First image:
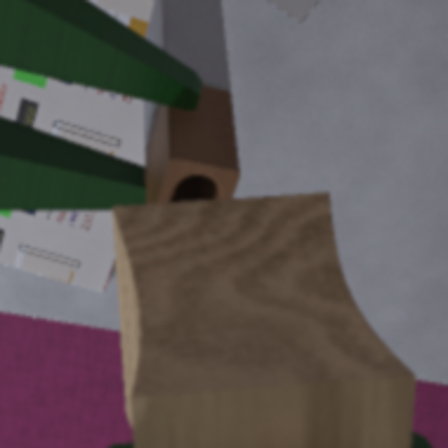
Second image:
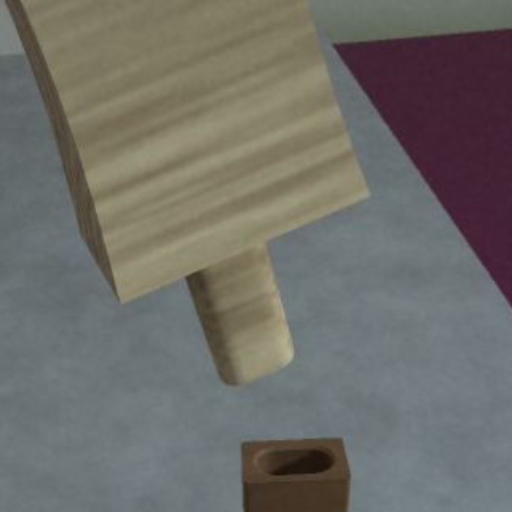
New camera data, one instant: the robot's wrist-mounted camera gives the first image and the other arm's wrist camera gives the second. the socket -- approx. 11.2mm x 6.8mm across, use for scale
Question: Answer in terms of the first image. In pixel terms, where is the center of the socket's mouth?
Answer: (192, 206)

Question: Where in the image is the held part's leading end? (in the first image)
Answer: (207, 242)

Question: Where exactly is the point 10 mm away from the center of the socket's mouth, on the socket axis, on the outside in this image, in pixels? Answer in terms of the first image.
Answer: (195, 248)

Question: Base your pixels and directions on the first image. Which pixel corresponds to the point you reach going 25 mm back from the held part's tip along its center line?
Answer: (227, 325)

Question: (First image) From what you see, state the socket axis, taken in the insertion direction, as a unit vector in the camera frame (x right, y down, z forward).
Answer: [-0.03, -0.76, 0.64]

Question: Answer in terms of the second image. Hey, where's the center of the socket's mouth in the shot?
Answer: (294, 459)

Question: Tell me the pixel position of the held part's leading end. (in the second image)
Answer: (257, 366)

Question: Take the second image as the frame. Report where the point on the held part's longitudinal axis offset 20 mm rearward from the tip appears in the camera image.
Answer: (213, 222)

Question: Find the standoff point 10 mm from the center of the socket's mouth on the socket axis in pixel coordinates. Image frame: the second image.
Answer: (295, 398)

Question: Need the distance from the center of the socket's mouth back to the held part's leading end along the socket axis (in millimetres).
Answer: 15 mm

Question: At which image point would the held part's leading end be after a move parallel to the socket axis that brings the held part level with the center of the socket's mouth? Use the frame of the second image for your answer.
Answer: (258, 461)

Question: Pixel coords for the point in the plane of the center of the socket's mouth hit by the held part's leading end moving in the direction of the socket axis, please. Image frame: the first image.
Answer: (202, 178)

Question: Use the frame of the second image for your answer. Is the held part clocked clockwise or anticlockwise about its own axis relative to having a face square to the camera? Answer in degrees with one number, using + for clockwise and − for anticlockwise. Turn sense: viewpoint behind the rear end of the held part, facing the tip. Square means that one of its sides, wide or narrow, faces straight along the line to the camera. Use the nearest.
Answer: -11

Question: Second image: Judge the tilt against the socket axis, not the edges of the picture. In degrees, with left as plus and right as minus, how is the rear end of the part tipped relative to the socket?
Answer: +14°

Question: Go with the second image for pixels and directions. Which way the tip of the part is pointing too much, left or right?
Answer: It points too much to the right.

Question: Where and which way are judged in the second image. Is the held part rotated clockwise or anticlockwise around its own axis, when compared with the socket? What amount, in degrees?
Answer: anticlockwise, 16°

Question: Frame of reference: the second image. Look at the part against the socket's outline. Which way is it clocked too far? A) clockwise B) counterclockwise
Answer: B

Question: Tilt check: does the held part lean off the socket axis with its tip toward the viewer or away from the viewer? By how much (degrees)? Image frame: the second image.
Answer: away, 2°

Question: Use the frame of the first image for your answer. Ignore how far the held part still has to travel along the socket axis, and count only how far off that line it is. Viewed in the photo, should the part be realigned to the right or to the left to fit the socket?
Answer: Left
